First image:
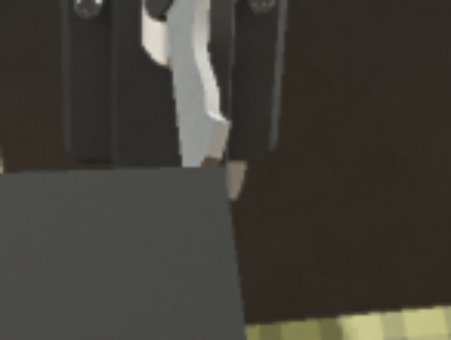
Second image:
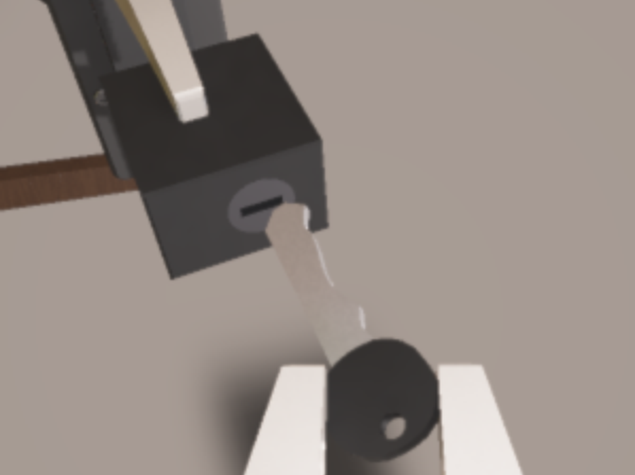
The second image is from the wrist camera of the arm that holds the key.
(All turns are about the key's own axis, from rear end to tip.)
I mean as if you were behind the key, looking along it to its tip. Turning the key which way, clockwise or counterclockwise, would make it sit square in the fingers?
Clockwise

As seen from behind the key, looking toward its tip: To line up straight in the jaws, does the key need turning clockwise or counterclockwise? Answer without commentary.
Clockwise
